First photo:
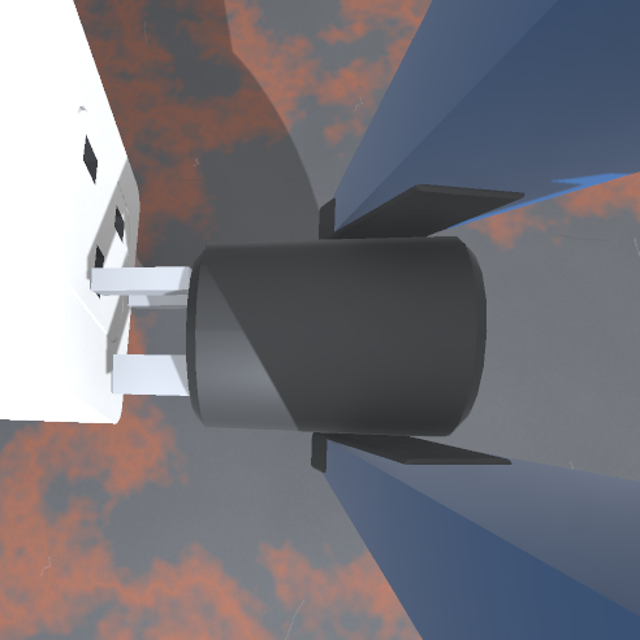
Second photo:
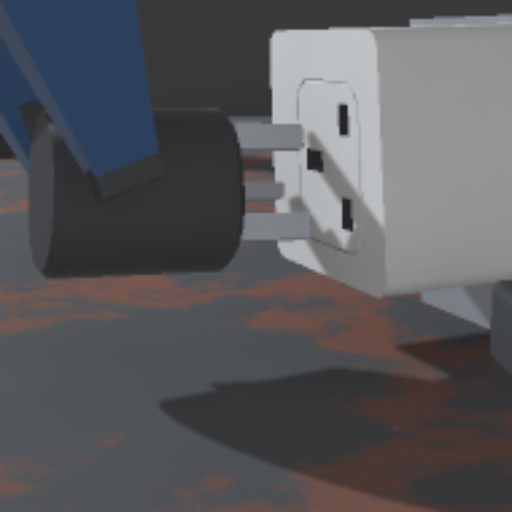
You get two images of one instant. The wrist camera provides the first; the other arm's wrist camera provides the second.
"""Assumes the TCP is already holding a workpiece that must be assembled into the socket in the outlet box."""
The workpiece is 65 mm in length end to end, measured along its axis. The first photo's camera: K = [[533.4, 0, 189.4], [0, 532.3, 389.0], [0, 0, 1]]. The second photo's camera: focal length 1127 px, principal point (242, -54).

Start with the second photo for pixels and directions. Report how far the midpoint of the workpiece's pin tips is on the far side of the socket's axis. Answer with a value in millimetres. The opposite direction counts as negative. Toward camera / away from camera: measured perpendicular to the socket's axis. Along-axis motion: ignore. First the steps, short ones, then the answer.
The second photo: tip at (290, 187), socket at (327, 163)
The first photo: tip at (114, 337), socket at (102, 237)
Let g be the gap along the axis, d the offset away from the second photo's camera, and s the offset downward in the second photo
s ≈ 5.1 mm
In the second photo it looks 10.2 mm out along the axis: 0.9 g + 0.43 d = 10.2
In the first photo it looks 19.8 mm across the axis (down is positive): 0.93 d + 0.37 s = 19.8
Solving: g = 2.1 mm, d = 19.3 mm
Answer: 19.3
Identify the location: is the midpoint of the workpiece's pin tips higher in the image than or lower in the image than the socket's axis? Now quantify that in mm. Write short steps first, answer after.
Tip at (290, 187), socket at (327, 163)
Gap along the axis ≈ 2.2 mm
Pushed straight in, it lands at (298, 186)
Its miss has a component of 20.8 px down in the image
Scale that way ≈ 4.07 px/mm
Offset = 20.8 / 4.07 = 5.1 mm
Answer: 5.1 mm lower
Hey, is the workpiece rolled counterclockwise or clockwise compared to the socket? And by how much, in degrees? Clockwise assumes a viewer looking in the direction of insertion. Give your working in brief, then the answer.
Across its tip, its midline runs from (285, 132) to (295, 243)
Matched to the socket, that would run from (291, 131) to (289, 243)
So it's rolled about 16° counterclockwise
Answer: 16° counterclockwise
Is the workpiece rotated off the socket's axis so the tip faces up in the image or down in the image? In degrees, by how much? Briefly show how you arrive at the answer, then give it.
Tip at (290, 187)
50 mm back along its center line: (100, 190)
If it were straight, that would be at (100, 204)
The difference has a component of 13.4 px up in the image
At about 4.23 px/mm, that's 13.4 / 4.23 = 3.2 mm
Its rear end leans asin(3.2 / 50) = 4° that way, so its tip points down in the image
Answer: 4° down
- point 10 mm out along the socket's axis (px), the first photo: (151, 237)
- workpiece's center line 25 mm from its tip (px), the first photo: (235, 338)
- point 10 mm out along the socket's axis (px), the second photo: (290, 166)
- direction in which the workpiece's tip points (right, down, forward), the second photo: [0.93, 0.06, 0.35]
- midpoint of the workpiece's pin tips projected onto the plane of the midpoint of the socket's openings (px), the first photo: (103, 337)
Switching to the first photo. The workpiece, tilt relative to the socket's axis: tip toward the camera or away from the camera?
away
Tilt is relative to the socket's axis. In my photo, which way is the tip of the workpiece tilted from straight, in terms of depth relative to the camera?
Away from the camera
